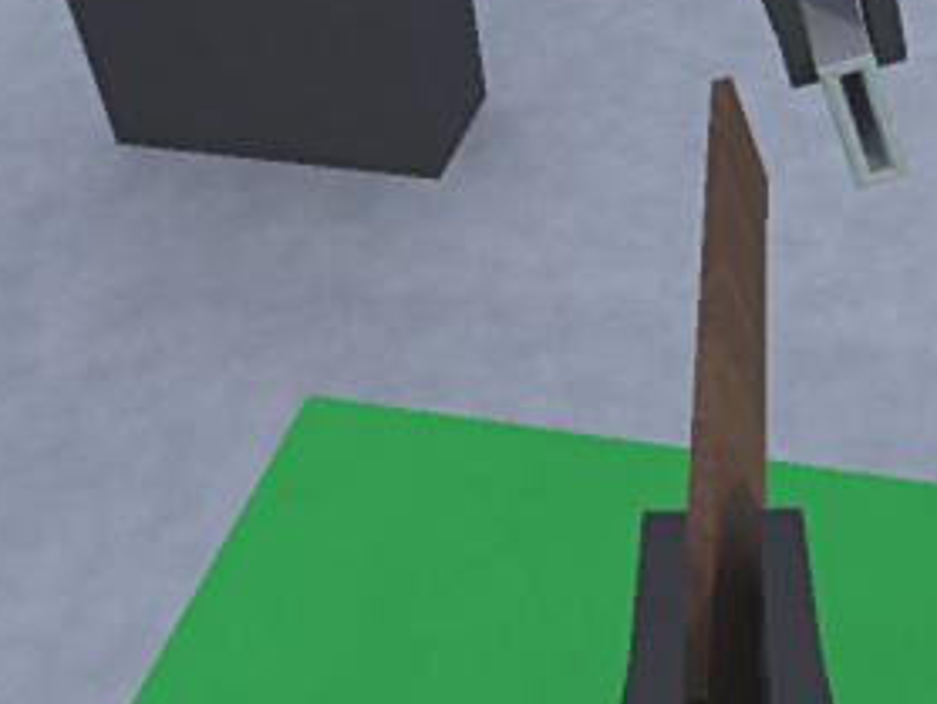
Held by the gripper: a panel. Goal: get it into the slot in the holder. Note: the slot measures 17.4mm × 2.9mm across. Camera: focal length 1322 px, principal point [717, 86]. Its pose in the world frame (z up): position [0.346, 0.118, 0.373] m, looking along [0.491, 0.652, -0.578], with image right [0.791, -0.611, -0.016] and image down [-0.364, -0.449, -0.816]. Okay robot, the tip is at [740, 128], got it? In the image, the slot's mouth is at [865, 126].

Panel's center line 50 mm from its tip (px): [730, 475]
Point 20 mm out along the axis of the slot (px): [896, 237]
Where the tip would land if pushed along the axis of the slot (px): [738, 120]
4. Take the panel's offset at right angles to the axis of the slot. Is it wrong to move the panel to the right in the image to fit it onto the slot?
No
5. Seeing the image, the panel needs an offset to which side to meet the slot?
The right
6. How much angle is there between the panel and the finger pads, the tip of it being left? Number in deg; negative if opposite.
-3
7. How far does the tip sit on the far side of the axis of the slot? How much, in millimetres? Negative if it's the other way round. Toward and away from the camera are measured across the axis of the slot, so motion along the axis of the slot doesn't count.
-6
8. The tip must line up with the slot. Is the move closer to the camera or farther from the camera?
Farther
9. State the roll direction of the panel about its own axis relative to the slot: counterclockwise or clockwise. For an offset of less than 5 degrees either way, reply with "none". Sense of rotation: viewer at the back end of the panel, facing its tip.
none
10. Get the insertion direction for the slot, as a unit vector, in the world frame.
[0.54, 0.84, 0.05]
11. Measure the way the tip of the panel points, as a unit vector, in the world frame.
[0.64, 0.77, 0.07]
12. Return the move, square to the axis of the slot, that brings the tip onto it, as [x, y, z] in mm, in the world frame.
[13.8, -8.6, -2.5]
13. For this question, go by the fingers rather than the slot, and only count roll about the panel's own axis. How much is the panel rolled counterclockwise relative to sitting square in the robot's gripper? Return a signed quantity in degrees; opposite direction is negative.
15
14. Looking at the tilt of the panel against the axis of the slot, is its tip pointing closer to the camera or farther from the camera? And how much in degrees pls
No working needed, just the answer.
0 degrees
